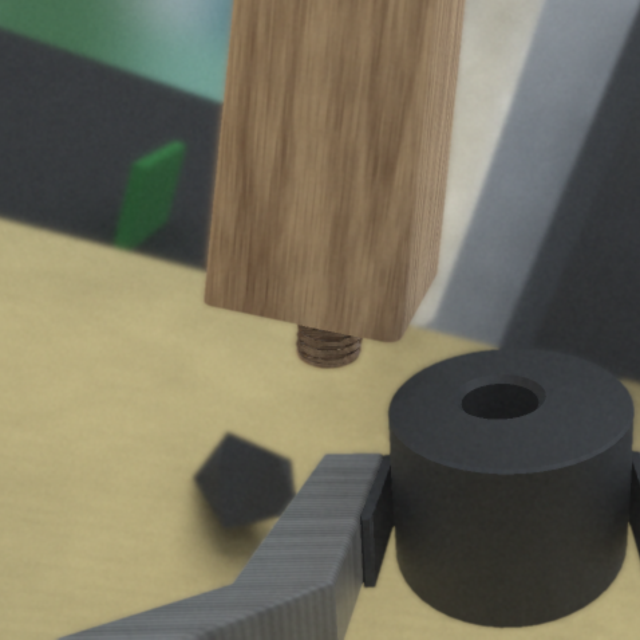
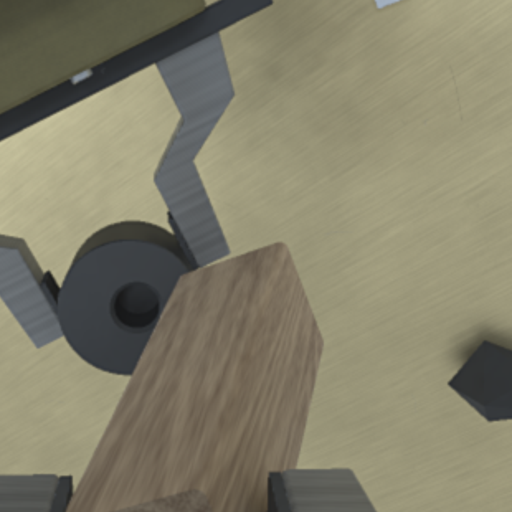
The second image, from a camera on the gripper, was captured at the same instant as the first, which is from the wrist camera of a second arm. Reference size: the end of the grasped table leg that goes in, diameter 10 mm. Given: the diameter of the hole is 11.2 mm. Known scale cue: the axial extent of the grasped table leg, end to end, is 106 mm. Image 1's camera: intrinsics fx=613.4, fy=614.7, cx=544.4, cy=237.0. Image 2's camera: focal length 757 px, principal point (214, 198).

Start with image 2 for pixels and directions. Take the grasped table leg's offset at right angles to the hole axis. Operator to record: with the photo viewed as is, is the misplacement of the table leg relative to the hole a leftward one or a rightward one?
Rightward
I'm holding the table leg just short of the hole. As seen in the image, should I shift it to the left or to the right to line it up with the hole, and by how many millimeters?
To the left, 29.1 mm
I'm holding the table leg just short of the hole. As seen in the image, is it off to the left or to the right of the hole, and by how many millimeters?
To the right, 29.1 mm
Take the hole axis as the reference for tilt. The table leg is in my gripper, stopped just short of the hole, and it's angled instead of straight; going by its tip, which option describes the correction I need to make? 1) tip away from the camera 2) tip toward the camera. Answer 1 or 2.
2
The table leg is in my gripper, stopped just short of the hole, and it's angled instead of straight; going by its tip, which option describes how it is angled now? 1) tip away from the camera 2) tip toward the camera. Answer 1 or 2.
1
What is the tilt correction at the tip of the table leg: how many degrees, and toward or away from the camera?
2° toward the camera
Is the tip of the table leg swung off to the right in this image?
Yes.
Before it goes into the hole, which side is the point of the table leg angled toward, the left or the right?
It's angled toward the right.
